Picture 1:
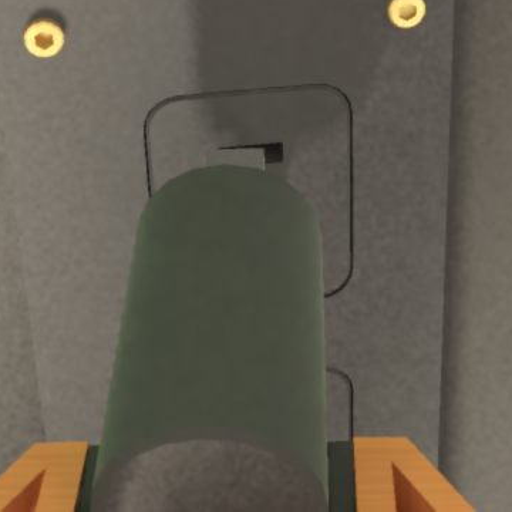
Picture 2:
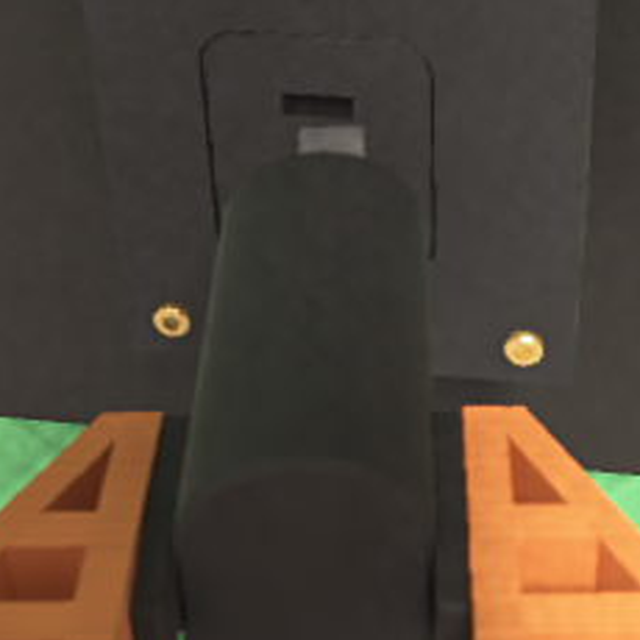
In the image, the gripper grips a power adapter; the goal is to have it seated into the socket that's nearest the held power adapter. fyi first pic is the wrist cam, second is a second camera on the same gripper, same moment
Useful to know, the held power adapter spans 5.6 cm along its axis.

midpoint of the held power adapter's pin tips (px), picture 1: [238, 200]
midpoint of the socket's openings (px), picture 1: [252, 202]
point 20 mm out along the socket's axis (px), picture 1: [274, 302]
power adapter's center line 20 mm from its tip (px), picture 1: [231, 307]
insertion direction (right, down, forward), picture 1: [-0.15, -0.48, 0.87]
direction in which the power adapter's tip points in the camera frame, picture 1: [-0.01, -0.51, 0.86]
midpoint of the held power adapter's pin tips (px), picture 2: [334, 183]
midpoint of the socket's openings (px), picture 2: [320, 157]
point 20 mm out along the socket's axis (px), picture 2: [279, 282]
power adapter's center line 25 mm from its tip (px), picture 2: [324, 343]
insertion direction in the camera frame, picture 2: [0.14, -0.53, 0.84]
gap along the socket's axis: 2.0 mm
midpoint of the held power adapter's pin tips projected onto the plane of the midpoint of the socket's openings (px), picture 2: [338, 172]
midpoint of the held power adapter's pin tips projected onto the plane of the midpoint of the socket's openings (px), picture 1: [236, 191]

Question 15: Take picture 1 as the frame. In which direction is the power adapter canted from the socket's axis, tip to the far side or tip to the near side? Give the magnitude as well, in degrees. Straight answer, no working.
0°

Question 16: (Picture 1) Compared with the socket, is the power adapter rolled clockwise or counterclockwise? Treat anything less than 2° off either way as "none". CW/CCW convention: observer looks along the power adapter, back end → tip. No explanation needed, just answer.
none

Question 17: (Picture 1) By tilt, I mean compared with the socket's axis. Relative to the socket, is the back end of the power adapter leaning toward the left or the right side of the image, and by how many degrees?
Toward the left side, 9 degrees

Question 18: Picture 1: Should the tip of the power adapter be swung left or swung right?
It should be swung left.

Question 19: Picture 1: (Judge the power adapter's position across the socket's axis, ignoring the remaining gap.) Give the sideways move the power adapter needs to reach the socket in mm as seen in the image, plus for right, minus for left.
+1.6 mm

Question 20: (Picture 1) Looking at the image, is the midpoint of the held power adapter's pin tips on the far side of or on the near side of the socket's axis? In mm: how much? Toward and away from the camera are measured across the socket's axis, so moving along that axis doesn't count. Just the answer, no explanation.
1.9 mm to the near side

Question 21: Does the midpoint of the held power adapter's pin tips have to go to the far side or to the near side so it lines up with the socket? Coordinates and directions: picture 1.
far side

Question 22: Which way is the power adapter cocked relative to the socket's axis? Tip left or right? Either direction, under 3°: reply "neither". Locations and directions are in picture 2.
left

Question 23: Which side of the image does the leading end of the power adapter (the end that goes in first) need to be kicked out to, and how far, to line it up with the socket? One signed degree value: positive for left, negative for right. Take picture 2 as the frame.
-8°

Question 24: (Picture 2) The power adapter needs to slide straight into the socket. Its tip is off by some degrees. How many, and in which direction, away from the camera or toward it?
4 degrees, away from the camera.

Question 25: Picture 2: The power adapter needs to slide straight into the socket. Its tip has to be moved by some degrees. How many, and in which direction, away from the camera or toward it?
4 degrees, toward the camera.

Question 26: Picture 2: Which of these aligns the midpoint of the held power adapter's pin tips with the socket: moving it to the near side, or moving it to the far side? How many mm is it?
1.1 mm to the near side

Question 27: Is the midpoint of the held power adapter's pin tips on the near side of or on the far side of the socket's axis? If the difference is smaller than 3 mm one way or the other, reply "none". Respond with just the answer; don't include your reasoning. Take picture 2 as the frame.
none
